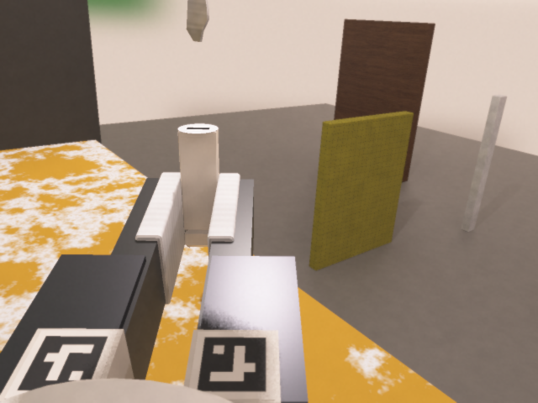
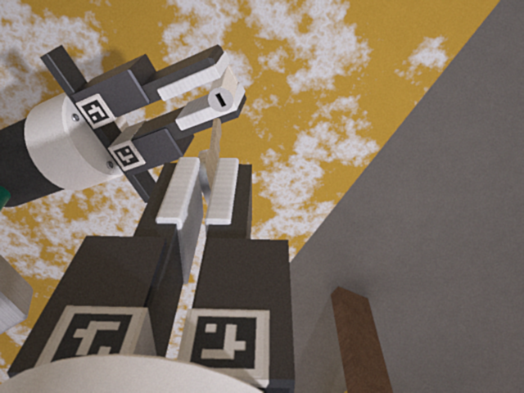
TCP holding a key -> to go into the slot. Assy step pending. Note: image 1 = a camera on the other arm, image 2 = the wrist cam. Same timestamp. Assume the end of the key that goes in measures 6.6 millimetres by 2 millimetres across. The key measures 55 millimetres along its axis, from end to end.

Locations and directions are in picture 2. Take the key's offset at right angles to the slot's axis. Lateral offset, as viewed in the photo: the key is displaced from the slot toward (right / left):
Right

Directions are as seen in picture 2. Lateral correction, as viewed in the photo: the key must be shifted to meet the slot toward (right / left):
Left

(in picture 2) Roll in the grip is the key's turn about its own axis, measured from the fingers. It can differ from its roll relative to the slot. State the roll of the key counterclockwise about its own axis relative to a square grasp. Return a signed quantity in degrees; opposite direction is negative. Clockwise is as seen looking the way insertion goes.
14.2

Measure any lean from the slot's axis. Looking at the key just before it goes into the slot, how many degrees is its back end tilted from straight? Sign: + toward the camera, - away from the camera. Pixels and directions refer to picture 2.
-4.5°

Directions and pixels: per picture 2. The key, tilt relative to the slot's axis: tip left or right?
Left

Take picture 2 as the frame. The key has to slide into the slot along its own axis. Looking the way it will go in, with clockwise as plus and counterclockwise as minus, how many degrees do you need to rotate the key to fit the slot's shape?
-11.6°

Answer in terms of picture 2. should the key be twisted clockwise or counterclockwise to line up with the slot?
counterclockwise
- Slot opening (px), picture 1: (198, 128)
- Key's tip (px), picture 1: (197, 41)
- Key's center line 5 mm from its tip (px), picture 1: (198, 23)
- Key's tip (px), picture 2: (218, 121)
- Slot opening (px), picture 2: (220, 100)
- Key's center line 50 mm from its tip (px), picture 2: (210, 190)
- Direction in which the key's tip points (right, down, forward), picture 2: [-0.02, -0.62, 0.78]
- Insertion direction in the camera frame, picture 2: [0.02, -0.54, 0.84]
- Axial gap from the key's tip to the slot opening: 26 mm
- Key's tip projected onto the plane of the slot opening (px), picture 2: (223, 100)
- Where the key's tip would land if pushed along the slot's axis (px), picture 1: (201, 127)

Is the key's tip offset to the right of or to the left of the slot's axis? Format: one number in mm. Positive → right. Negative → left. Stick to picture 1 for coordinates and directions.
1
